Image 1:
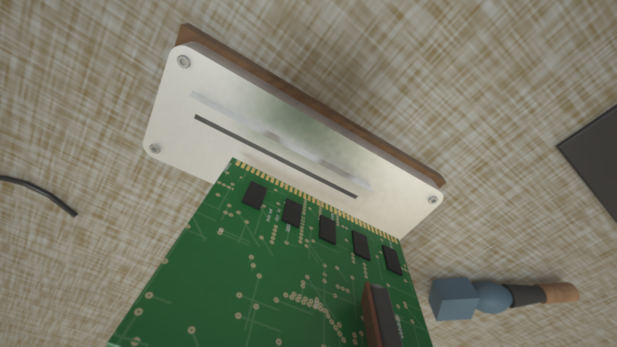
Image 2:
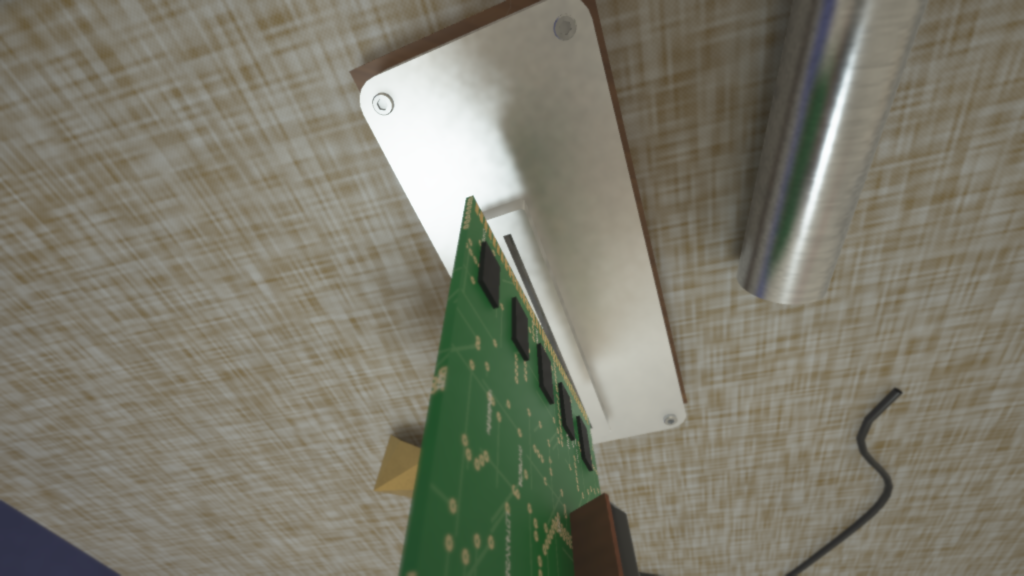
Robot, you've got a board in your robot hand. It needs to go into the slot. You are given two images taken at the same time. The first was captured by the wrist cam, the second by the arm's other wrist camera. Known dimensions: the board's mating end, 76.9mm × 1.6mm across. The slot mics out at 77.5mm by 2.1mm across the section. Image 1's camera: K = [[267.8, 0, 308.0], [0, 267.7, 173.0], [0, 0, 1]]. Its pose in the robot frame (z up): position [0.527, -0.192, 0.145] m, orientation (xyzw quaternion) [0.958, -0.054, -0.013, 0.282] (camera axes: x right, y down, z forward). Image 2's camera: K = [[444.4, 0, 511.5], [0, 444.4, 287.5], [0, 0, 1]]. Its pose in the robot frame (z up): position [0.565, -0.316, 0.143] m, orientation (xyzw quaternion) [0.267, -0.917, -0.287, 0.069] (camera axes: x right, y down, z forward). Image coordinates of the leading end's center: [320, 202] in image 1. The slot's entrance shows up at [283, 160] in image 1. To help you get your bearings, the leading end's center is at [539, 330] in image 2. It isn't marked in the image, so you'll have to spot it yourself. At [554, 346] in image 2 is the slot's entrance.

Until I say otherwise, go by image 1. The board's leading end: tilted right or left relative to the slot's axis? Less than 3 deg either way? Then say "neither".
Right

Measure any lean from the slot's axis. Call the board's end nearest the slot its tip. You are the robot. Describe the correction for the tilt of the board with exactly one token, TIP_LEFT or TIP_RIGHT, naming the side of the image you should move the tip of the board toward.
TIP_LEFT

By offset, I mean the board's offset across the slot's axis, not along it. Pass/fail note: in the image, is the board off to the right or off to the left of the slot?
Off to the right

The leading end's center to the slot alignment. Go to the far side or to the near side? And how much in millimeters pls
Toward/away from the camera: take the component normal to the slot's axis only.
Near side, 10.4 mm

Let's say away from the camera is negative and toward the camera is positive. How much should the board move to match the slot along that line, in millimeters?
+10.4 mm

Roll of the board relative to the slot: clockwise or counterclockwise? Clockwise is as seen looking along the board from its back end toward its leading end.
Counterclockwise

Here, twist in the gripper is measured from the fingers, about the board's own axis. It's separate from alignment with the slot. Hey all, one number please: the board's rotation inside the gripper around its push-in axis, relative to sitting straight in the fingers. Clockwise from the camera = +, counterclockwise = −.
27°

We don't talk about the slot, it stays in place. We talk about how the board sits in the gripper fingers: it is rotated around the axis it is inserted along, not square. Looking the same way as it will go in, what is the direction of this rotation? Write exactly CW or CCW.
CW

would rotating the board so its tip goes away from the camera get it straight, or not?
no

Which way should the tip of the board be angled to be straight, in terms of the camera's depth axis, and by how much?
Toward the camera, 2°

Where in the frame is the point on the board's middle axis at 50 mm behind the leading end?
[316, 325]

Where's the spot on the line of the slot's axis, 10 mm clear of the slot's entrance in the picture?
[281, 173]

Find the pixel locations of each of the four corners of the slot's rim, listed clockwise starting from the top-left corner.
[198, 115], [356, 195], [353, 198], [196, 119]

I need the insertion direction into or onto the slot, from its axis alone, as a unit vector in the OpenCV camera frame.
[-0.01, -0.54, 0.84]

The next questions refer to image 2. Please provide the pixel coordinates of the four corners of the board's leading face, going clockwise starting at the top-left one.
[469, 204], [477, 201], [587, 414], [581, 415]

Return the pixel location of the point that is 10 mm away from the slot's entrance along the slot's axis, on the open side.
[556, 371]

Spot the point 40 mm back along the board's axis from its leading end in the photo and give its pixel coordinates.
[551, 493]

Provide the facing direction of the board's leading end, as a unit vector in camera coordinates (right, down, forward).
[0.00, -0.62, 0.78]

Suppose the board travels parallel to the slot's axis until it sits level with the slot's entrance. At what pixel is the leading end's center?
[538, 295]

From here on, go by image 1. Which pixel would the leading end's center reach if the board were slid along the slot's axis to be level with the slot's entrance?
[319, 181]
